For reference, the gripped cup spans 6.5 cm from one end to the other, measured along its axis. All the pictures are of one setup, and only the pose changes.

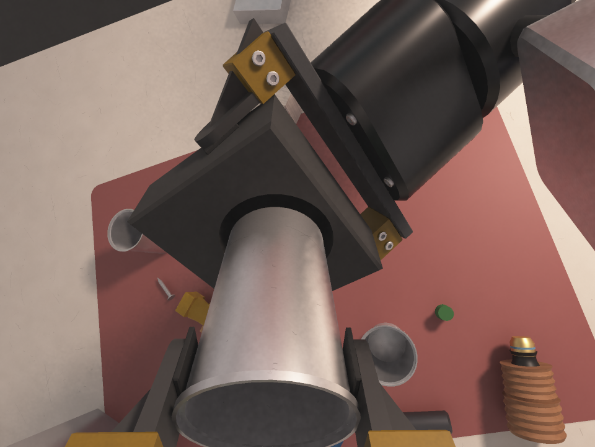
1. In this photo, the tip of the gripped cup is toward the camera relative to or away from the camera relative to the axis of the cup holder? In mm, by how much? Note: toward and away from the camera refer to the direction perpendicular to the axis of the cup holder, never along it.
0.0 mm

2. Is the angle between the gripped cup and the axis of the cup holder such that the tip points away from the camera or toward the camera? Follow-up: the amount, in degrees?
0°
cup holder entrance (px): (276, 241)
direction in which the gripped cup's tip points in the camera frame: [-0.02, -0.62, 0.78]

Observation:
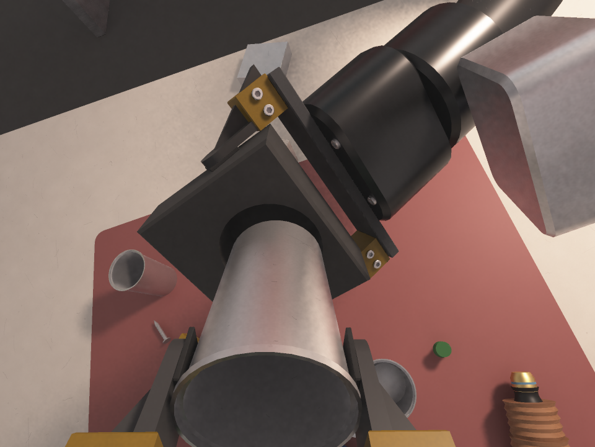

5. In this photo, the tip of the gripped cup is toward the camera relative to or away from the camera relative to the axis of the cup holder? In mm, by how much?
toward, 2.5 mm

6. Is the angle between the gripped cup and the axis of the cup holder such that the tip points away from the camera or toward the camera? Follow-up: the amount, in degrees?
0°
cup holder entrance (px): (271, 250)
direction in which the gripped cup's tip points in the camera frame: [-0.02, -0.48, 0.88]

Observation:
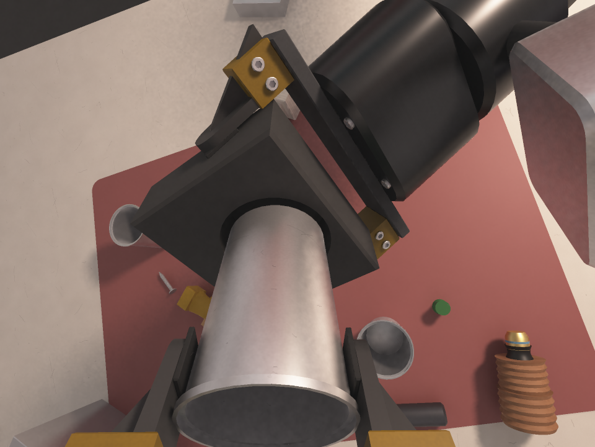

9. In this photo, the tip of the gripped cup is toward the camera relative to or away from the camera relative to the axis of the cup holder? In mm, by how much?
toward, 4.0 mm

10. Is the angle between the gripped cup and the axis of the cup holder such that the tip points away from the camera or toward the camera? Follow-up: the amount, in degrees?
0°
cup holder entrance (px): (275, 242)
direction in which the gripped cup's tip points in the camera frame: [-0.01, -0.64, 0.76]

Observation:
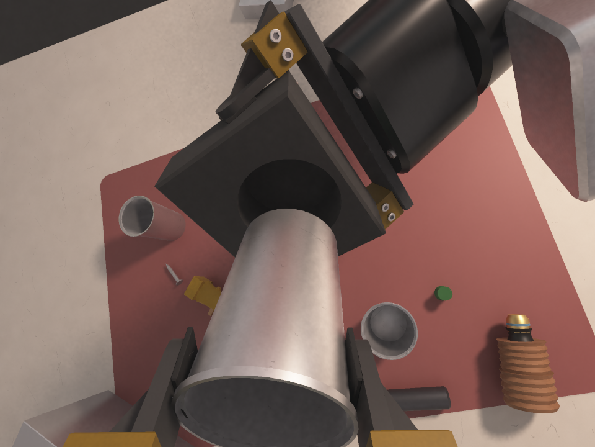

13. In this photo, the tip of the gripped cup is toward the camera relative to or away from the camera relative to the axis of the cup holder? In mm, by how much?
away, 4.6 mm

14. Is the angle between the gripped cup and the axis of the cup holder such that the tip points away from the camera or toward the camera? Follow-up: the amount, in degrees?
away, 1°
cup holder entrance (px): (289, 205)
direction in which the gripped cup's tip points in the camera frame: [0.08, -0.61, 0.79]

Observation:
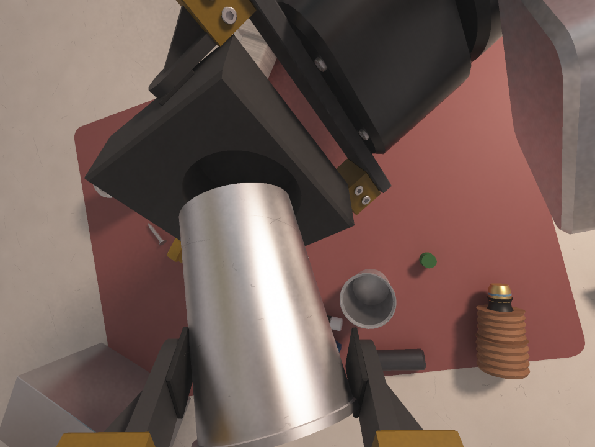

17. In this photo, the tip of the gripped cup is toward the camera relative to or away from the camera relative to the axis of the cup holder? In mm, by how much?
toward, 8.3 mm

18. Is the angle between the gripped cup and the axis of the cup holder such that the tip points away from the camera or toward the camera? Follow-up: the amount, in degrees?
toward, 16°
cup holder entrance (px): (242, 198)
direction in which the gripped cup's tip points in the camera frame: [-0.25, -0.90, 0.36]

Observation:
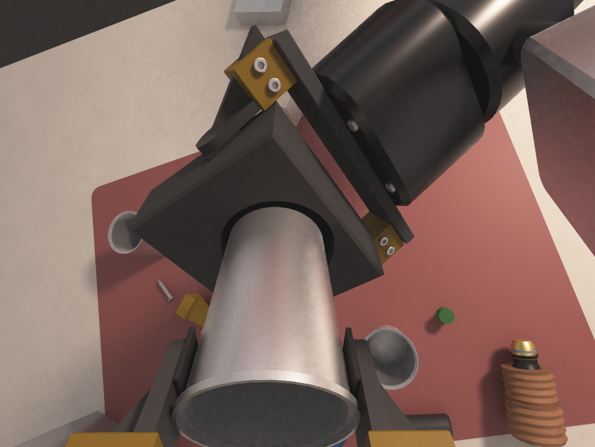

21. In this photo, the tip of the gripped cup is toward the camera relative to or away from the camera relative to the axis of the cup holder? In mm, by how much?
toward, 1.7 mm

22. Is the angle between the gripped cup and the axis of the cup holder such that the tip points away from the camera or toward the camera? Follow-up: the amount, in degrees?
0°
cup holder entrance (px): (277, 248)
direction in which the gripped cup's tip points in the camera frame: [-0.02, -0.62, 0.78]

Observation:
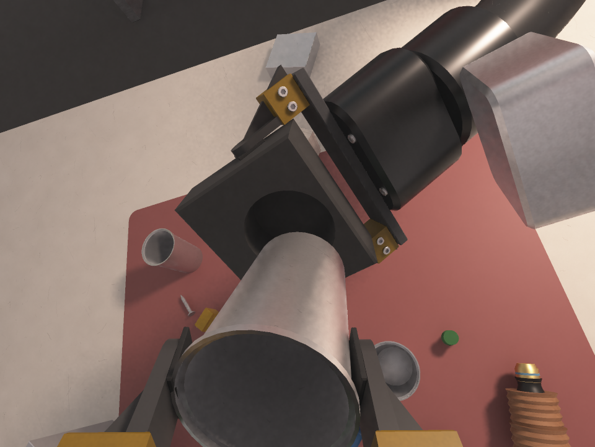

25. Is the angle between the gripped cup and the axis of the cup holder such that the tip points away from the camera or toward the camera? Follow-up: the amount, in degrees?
away, 9°
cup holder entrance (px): (289, 232)
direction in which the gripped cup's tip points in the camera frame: [0.14, -0.35, 0.92]

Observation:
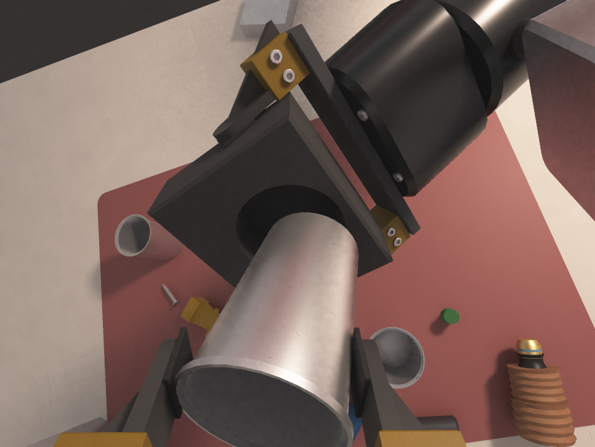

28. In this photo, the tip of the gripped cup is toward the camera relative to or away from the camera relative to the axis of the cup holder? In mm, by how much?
away, 3.0 mm

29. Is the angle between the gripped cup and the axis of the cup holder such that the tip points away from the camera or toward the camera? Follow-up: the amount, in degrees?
away, 1°
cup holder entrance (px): (290, 233)
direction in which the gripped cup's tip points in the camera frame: [0.23, -0.57, 0.79]
